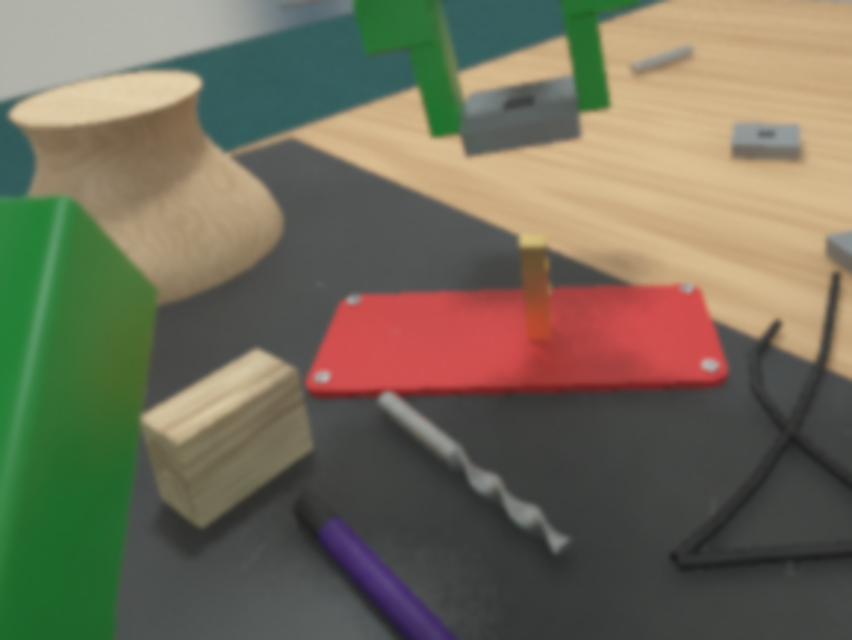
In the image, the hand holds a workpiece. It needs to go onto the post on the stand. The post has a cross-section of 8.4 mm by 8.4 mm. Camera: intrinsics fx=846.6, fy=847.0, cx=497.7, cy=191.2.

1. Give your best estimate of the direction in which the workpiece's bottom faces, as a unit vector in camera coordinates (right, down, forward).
[0.20, 0.88, 0.43]
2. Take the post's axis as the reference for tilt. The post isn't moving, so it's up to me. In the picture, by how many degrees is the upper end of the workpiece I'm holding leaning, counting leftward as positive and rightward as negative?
7°
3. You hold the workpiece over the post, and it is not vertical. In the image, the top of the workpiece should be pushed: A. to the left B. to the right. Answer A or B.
B
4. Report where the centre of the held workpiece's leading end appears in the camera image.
(524, 126)
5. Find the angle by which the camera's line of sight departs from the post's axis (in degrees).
63 degrees
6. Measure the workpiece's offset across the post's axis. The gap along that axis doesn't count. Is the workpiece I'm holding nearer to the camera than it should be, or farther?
It's nearer than it should be.
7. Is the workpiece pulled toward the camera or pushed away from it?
pulled
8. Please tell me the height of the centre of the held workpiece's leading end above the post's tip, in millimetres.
43 mm
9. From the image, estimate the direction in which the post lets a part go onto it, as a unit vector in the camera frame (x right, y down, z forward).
[0.08, 0.92, 0.39]
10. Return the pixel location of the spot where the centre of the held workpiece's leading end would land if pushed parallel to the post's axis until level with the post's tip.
(532, 254)
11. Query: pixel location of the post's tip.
(533, 240)
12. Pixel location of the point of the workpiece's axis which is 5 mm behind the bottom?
(521, 110)
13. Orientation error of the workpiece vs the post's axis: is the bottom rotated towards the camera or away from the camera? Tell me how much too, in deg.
away, 3 degrees
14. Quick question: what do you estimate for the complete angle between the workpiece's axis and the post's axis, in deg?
8 degrees
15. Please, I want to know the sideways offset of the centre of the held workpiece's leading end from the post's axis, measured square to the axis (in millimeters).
10 mm
